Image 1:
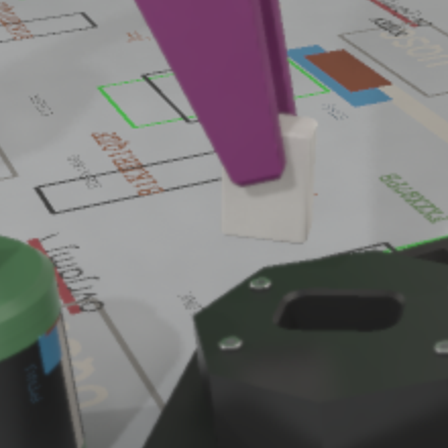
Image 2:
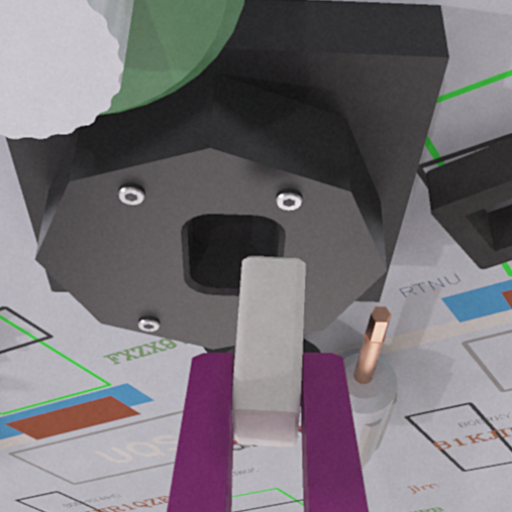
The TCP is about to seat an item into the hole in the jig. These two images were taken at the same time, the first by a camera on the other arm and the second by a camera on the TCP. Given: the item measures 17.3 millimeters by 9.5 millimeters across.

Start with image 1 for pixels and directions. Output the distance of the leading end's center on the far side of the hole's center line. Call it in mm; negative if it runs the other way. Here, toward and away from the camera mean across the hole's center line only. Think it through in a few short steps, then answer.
Image 1: leading end at (266, 230), hole at (340, 309)
Image 2: leading end at (274, 280), hole at (232, 257)
Let g be the gap along the axis, d the offset away from image 1's camera, and s the offset to the right in image 1
s ≈ -13.2 mm
In image 1 it looks 17.4 mm out along the axis: 0.89 g + 0.46 d + 0.01 s = 17.4
In image 2 it looks 6.6 mm across the axis (right is positive): 0.97 d + 0.25 s = 6.6
Solving: g = 14.4 mm, d = 10.2 mm
Answer: +10.2

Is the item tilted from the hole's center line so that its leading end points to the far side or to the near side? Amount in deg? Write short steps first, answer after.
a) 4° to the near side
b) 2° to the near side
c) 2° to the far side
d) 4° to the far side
If it were straight, the item would be seen about 66° from end-on
It's seen about 62° from end-on
Its tail end leans 66 - 62 = 4° to the near side, so its leading end points to the far side
Answer: d

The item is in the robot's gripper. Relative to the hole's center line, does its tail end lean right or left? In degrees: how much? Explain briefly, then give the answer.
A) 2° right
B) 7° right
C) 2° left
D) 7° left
Leading end at (266, 230)
10 mm back along its center line: (268, 186)
If it were straight, that would be at (262, 185)
The difference has a component of 6.3 px right
At about 5.05 px/mm, that's 6.3 / 5.05 = 1.2 mm
Its tail end leans asin(1.2 / 10) = 7° that way, so its leading end points left
Answer: B

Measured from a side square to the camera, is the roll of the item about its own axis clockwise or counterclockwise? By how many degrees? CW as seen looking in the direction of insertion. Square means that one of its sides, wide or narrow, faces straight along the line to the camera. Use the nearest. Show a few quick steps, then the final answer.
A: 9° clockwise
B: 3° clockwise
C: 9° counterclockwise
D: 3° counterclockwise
Across its leading end, its midline runs from (227, 225) to (306, 234)
Square to the camera, that would run from (226, 228) to (307, 231)
So it's rolled about 9° clockwise
Answer: A

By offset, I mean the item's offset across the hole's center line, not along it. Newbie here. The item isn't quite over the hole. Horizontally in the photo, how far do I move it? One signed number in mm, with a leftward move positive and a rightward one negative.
-13.2 mm

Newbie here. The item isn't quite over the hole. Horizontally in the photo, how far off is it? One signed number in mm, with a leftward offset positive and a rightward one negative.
+13.2 mm
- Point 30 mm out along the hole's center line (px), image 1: (328, 173)
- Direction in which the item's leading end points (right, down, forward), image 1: [-0.13, 0.86, 0.50]
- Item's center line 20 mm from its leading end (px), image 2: (267, 403)
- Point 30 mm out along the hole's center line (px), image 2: (226, 411)
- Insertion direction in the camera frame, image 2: [0.01, -0.81, 0.58]
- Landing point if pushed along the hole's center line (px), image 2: (274, 207)
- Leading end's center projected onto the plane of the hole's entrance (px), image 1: (273, 292)

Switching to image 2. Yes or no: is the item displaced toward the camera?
Yes
